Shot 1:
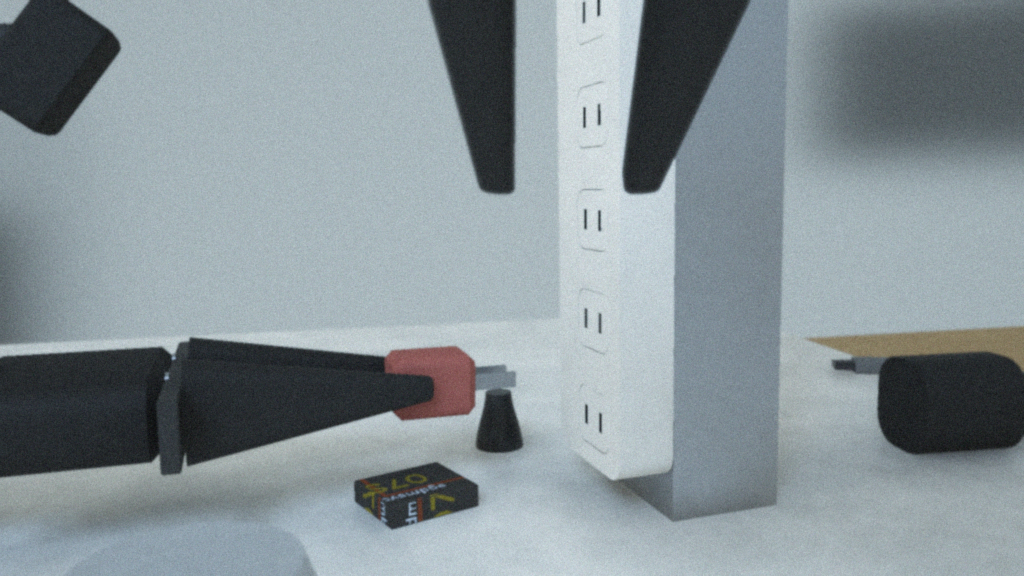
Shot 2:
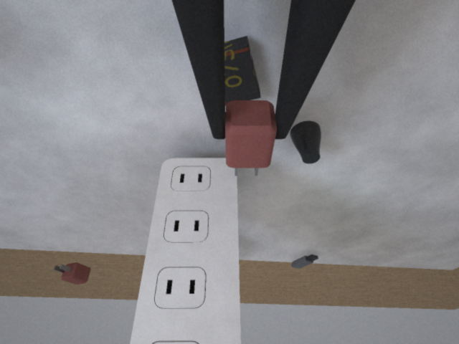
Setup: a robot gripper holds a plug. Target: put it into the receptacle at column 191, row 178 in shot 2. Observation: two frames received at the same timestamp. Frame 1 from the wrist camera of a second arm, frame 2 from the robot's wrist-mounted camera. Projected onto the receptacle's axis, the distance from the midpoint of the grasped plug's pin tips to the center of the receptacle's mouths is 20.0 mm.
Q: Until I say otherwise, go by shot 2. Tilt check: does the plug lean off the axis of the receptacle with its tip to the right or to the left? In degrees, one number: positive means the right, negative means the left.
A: 0.0
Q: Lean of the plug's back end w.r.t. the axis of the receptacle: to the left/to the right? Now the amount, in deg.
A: 0.0°
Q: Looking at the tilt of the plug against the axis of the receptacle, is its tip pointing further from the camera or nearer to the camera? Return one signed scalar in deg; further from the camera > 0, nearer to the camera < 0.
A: 0.8
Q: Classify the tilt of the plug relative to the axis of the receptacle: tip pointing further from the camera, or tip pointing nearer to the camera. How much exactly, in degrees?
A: 0.8° further
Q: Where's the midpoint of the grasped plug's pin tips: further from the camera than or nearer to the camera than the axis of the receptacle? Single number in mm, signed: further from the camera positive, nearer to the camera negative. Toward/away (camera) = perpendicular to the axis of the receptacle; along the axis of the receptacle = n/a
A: -12.7
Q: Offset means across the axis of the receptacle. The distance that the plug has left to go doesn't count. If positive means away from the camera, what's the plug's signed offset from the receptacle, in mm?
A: -12.7 mm
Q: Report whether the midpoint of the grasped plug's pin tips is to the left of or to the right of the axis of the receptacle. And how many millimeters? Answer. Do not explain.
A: 36.9 mm right
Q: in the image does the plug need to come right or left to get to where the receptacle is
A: left
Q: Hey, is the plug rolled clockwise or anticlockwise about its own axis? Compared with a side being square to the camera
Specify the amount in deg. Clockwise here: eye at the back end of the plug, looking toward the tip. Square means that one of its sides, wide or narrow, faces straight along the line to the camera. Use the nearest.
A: 5.6° anticlockwise
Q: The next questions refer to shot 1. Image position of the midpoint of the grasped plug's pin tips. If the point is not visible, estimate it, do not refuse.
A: (510, 375)
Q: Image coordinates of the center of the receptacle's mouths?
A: (593, 418)
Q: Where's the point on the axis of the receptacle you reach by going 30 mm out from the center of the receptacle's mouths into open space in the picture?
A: (517, 427)
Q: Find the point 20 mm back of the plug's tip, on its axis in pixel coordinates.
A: (463, 379)
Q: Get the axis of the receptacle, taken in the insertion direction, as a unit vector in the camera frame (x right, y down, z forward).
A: [0.95, -0.06, 0.31]
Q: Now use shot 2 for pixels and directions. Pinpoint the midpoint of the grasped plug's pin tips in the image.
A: (246, 172)
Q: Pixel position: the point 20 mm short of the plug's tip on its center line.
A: (247, 151)
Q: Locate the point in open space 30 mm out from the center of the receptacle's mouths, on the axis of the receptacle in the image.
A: (186, 150)
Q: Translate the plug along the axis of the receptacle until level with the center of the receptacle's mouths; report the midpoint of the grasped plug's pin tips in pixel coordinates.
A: (244, 189)
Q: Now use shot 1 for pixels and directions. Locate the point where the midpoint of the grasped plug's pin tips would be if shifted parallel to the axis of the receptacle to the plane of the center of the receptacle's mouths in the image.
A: (556, 371)
